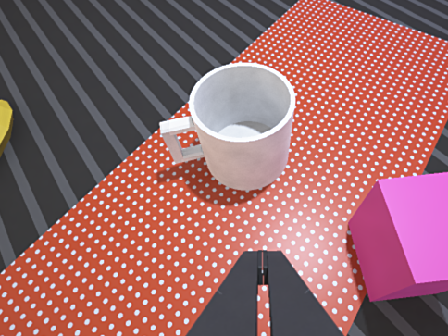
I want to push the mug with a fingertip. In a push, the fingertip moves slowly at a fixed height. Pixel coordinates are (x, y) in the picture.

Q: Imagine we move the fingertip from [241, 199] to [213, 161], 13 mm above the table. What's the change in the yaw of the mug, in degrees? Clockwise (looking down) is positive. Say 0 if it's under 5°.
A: 24
